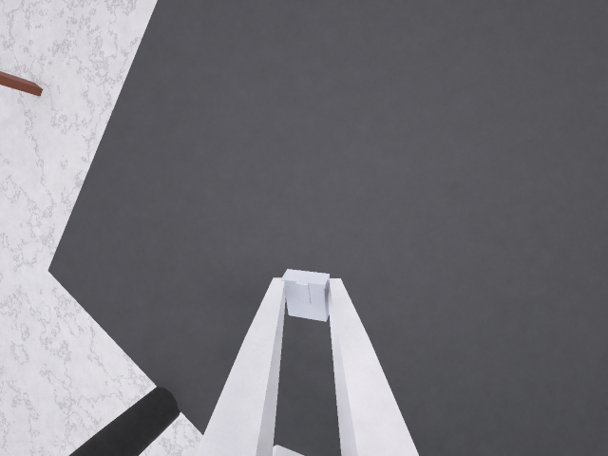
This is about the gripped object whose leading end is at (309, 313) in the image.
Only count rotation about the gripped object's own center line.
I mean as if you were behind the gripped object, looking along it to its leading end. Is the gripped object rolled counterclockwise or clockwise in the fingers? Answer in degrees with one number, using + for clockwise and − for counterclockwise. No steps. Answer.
+18
